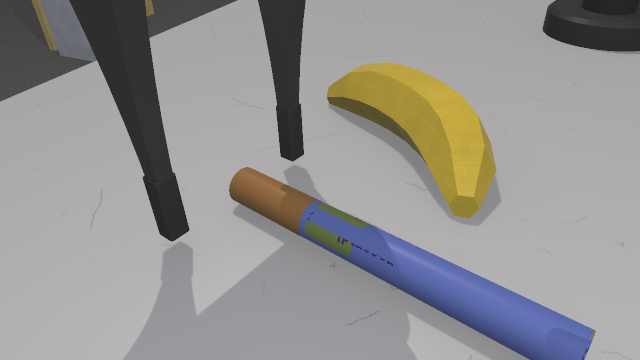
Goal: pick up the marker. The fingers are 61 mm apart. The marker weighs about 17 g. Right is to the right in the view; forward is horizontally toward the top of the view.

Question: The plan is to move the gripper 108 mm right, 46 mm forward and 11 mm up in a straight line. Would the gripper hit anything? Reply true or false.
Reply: true
